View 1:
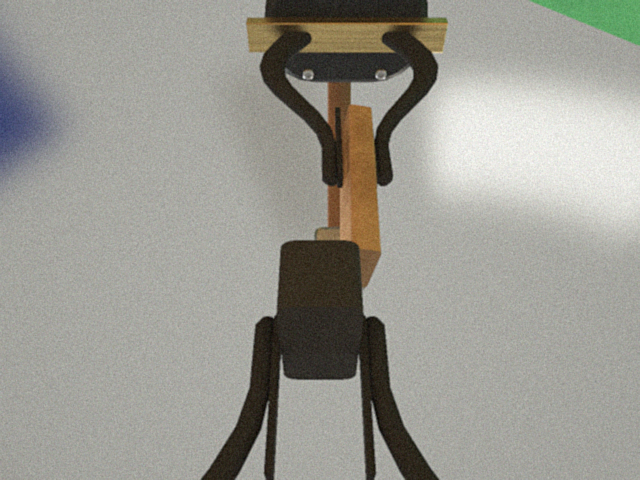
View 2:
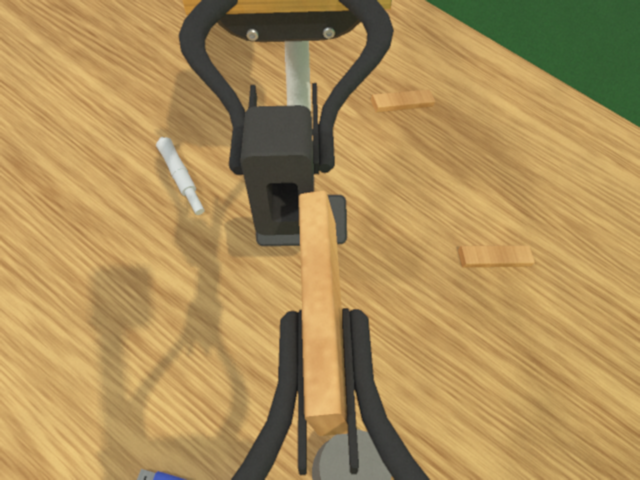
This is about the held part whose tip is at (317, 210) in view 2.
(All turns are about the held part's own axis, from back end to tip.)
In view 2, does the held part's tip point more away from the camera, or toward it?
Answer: away
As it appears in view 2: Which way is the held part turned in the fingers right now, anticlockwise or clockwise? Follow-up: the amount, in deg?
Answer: anticlockwise, 10°
